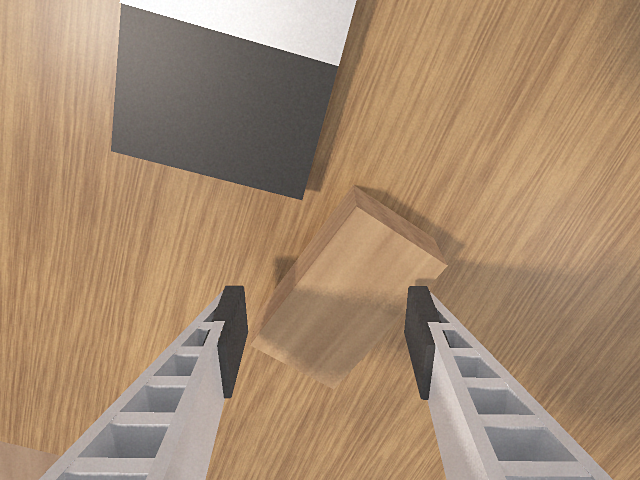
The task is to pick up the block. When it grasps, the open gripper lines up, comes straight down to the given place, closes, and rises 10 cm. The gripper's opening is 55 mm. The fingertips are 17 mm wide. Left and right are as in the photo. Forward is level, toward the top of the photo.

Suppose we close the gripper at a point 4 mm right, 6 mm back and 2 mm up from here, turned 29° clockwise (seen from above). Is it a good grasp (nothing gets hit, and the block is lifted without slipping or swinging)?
No
